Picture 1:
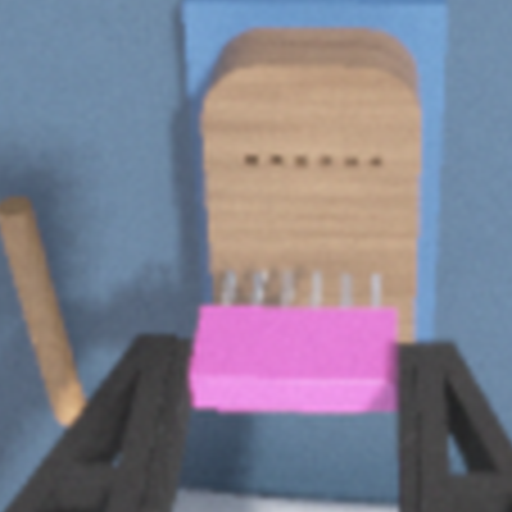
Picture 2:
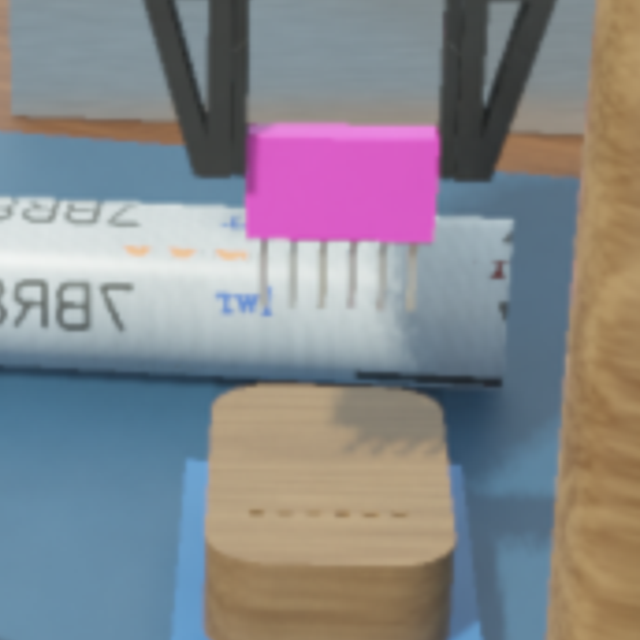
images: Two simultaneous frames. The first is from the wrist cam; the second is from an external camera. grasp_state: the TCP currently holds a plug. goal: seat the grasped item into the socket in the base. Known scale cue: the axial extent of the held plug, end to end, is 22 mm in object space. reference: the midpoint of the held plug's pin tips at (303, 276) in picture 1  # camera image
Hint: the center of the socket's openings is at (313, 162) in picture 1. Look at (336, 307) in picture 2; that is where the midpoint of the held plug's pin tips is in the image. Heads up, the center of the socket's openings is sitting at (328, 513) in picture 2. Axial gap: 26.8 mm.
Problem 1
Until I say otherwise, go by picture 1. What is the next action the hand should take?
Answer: It's lined up and straight, so slide it straight in.
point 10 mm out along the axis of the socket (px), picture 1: (309, 200)
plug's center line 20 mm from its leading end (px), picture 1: (294, 386)
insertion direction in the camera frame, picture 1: [0.00, -0.41, 0.91]
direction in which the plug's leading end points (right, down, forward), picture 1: [0.00, -0.42, 0.91]
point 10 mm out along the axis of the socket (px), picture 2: (330, 438)
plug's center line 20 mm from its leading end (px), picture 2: (342, 144)
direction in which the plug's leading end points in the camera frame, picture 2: [0.00, 0.89, 0.46]
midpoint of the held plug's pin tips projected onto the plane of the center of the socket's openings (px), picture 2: (329, 512)
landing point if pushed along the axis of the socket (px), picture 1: (312, 162)
